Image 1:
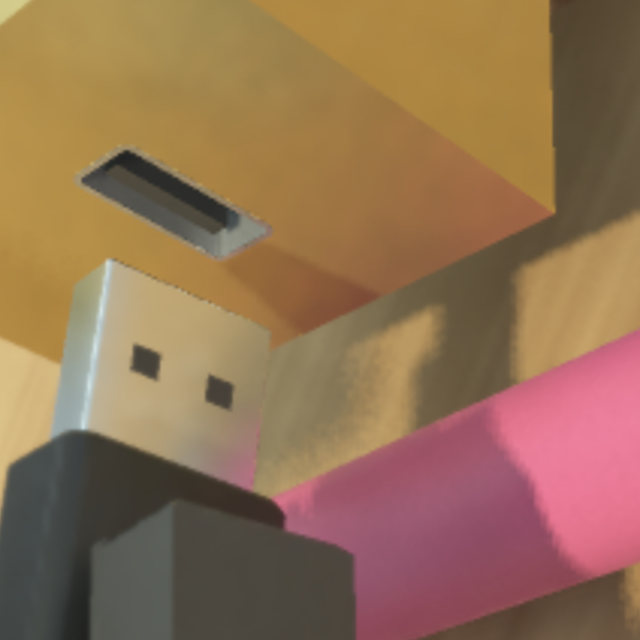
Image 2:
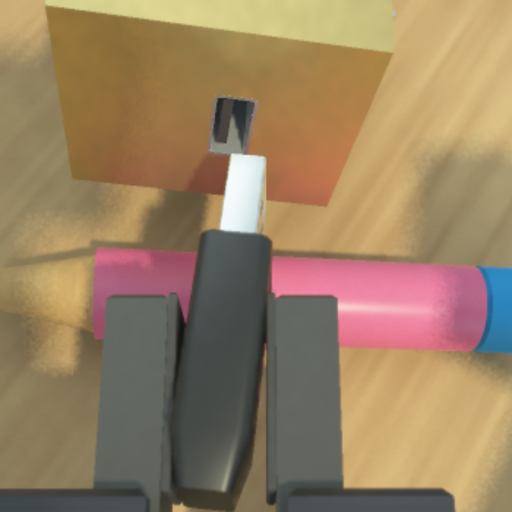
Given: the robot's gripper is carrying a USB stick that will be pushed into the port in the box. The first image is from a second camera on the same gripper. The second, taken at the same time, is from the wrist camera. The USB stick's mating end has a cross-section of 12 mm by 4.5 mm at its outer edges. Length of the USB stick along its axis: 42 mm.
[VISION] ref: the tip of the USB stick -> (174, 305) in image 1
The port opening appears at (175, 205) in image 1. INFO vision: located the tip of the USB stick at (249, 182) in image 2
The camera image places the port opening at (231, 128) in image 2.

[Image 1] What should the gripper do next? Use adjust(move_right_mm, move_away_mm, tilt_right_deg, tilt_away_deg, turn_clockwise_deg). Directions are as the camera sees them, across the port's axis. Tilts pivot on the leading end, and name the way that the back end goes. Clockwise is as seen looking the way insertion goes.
adjust(-0.3, 3.1, 4, -2, 8)

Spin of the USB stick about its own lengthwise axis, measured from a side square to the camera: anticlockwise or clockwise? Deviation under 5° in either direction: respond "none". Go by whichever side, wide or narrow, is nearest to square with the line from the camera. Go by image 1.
Clockwise
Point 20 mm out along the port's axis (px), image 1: (159, 485)
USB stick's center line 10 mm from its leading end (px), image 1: (153, 453)
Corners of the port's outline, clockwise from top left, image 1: (77, 180), (126, 147), (269, 230), (219, 258)
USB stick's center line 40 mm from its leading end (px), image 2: (208, 482)
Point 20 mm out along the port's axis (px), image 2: (223, 259)
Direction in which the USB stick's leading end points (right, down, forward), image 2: [0.10, -0.92, 0.39]
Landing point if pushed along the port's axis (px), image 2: (252, 122)
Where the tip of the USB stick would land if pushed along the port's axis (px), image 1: (182, 177)

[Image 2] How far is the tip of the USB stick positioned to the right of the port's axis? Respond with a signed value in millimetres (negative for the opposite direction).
2.7
